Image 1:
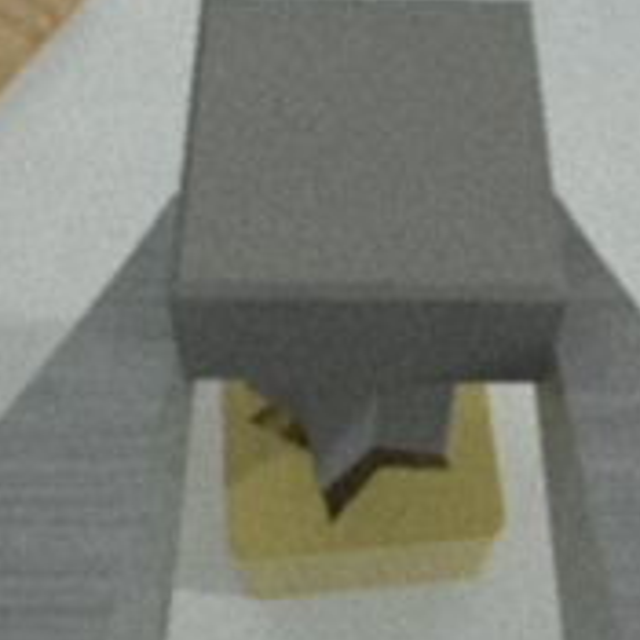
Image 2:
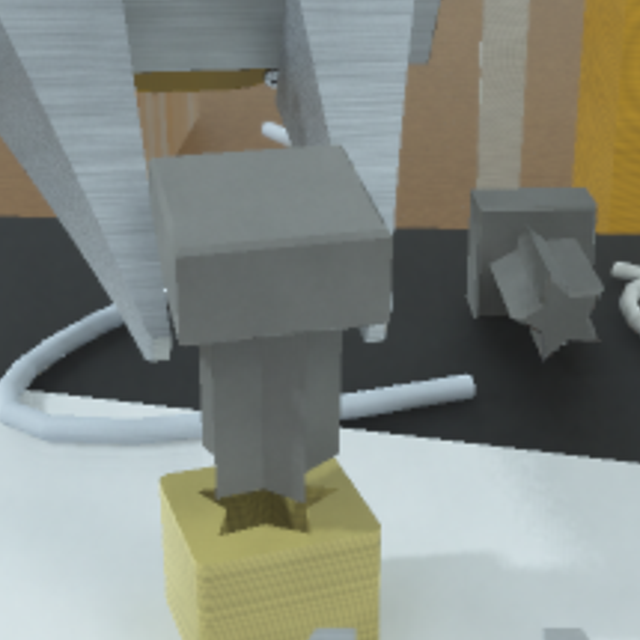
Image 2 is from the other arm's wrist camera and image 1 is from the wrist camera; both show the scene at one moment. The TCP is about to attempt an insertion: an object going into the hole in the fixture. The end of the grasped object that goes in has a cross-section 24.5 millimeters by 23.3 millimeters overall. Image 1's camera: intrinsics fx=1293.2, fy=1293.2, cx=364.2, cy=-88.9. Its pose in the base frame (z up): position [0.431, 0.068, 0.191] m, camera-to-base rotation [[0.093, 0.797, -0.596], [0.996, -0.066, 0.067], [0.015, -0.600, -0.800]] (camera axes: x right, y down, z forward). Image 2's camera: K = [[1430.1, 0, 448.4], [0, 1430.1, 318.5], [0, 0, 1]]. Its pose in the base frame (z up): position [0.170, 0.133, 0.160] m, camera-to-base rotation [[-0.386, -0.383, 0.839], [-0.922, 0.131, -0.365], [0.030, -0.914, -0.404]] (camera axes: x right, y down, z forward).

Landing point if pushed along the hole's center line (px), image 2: [269, 501]

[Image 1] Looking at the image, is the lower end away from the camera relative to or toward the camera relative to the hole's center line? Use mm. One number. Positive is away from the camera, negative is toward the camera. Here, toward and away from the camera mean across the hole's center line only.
-0.1
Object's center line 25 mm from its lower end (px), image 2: [267, 350]
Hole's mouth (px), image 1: [356, 409]
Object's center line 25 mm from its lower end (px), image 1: [359, 289]

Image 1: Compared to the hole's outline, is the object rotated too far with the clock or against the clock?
with

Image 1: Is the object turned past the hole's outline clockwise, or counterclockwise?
clockwise
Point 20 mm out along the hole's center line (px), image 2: [264, 402]

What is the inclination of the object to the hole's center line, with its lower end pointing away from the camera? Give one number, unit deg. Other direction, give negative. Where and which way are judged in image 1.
-8

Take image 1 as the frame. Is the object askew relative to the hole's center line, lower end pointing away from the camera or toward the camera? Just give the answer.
Toward
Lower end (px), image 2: [268, 468]
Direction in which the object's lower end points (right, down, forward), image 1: [-0.03, 0.70, 0.71]
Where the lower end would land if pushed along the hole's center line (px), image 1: [353, 410]
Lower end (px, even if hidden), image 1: [353, 393]
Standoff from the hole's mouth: 6.9 mm
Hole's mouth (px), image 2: [267, 502]
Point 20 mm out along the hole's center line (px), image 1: [357, 357]

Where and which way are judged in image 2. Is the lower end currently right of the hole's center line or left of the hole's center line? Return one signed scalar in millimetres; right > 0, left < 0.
0.3
